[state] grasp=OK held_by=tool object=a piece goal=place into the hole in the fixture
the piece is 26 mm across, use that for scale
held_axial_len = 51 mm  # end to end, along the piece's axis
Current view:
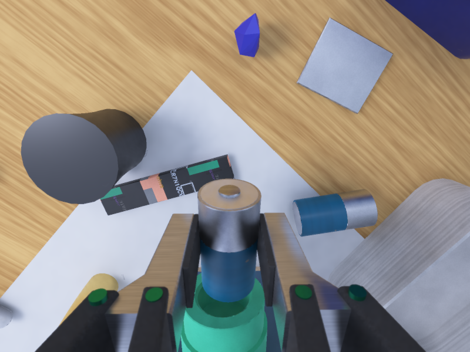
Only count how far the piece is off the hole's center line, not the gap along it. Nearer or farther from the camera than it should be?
nearer

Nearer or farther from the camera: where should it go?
farther

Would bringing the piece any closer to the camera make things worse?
Yes

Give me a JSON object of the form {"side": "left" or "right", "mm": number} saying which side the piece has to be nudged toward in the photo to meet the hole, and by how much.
{"side": "left", "mm": 2.4}

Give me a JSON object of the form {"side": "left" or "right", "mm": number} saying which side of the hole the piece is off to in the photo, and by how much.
{"side": "right", "mm": 2.4}

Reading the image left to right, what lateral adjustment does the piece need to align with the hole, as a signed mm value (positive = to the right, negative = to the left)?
-2.4 mm

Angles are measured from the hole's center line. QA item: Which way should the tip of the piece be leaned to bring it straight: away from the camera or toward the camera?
The tip should be leaned 8° toward the camera.

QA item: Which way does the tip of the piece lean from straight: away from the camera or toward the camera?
The tip leans 8° away from the camera.
